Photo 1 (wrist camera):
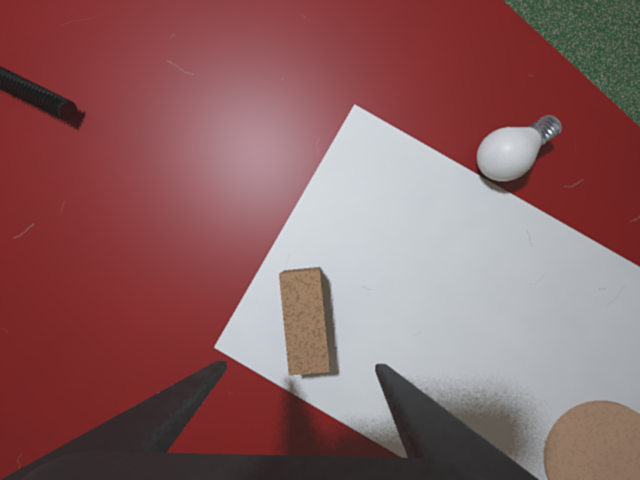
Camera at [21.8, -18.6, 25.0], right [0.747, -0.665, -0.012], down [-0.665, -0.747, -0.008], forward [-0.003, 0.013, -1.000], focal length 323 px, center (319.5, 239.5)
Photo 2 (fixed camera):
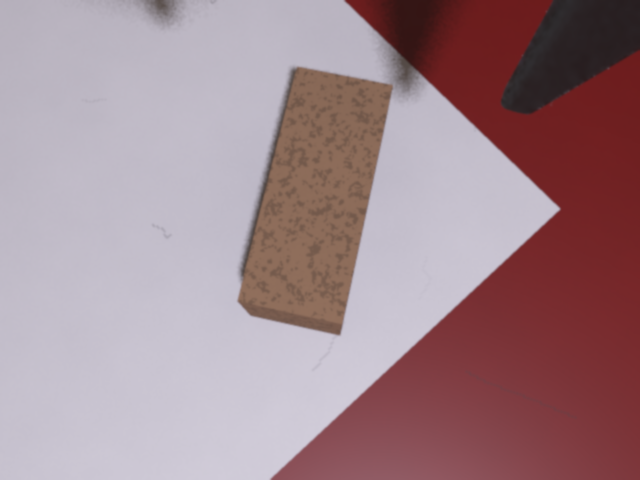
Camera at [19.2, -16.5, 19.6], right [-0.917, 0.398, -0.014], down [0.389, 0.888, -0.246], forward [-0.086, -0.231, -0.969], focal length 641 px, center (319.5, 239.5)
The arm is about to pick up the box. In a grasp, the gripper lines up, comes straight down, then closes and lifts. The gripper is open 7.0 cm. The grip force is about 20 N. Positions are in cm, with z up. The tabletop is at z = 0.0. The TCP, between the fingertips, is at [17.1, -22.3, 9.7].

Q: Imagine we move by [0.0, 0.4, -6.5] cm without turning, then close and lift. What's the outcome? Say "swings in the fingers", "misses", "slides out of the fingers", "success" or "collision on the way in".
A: misses
